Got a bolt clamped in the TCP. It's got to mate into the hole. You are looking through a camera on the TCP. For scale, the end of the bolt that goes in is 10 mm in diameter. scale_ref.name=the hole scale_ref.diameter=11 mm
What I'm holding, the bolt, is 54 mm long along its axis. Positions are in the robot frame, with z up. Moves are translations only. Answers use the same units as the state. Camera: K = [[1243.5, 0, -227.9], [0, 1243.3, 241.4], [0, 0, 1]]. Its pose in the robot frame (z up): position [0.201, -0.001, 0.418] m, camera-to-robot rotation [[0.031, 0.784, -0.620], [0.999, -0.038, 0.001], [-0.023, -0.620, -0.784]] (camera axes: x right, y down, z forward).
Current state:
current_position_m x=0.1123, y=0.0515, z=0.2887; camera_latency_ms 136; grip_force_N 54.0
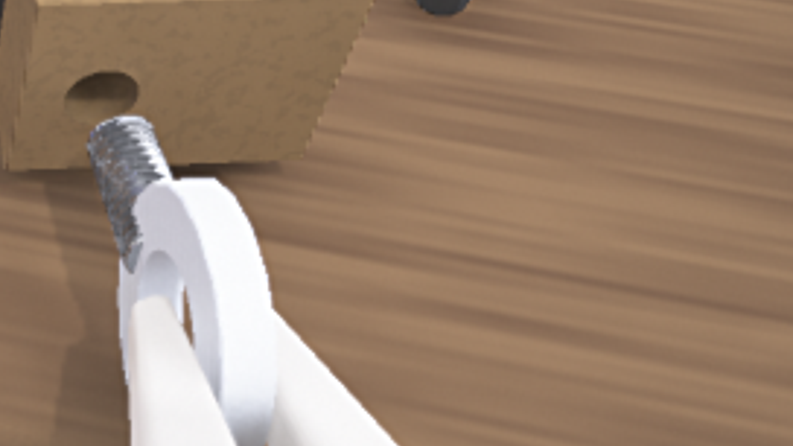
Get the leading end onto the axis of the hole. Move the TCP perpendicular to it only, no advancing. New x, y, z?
x=0.1123, y=0.0501, z=0.2895
